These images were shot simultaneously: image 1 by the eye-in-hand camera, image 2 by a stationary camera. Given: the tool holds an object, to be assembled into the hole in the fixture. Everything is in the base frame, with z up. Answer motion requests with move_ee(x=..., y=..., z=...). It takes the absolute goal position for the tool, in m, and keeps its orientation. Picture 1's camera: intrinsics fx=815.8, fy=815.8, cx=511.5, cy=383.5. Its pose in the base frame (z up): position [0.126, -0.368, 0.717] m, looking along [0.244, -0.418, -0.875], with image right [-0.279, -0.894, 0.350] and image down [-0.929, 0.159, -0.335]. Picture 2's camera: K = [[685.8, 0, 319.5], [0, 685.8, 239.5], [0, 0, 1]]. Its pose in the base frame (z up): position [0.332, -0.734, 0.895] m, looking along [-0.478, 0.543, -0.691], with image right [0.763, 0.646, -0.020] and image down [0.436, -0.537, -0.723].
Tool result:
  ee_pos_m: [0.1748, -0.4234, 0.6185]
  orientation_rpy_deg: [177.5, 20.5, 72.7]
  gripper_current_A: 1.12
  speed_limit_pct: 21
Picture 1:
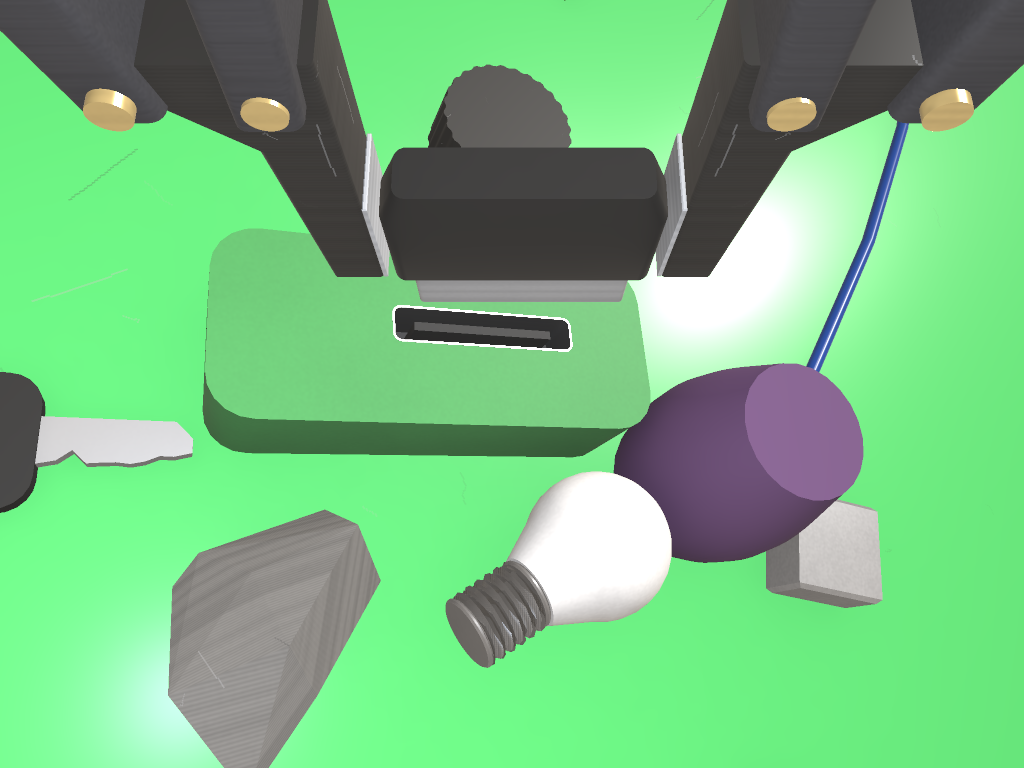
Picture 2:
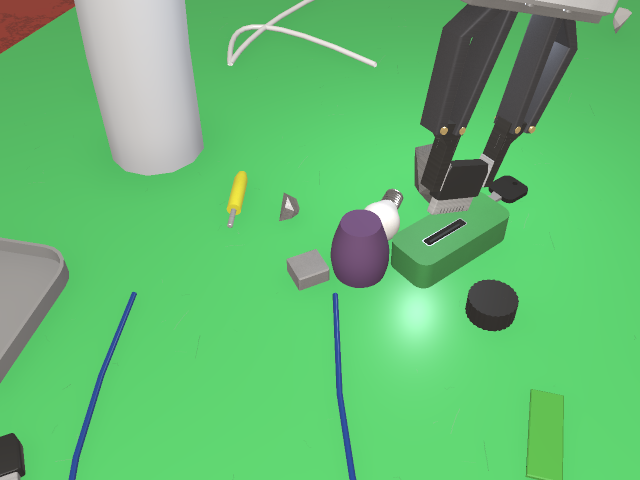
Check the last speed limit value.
21%
